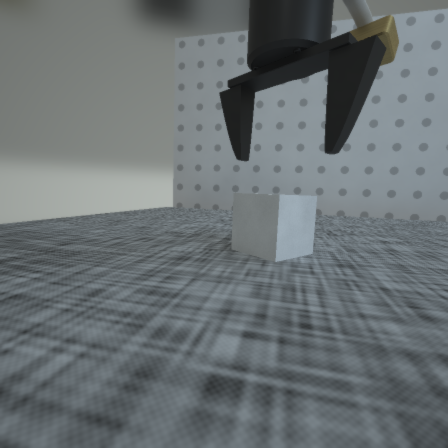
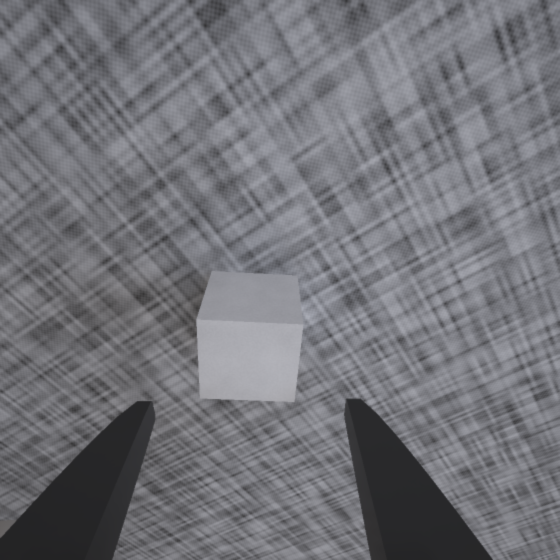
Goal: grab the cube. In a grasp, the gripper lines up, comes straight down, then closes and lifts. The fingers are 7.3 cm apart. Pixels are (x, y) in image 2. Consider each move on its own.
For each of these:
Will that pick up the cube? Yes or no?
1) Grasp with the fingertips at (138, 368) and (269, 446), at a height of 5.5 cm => No
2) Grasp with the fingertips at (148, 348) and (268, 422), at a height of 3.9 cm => No
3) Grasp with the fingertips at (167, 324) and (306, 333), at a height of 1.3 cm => Yes
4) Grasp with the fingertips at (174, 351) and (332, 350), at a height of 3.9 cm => Yes
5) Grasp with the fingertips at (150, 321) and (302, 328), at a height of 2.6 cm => Yes
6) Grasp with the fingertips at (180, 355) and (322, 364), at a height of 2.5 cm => Yes
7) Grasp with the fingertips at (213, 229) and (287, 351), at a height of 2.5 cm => No
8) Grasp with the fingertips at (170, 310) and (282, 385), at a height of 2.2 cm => No
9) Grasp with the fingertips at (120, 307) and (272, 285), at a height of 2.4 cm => No
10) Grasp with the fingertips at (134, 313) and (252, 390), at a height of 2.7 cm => No
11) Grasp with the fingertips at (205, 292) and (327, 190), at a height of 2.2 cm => No
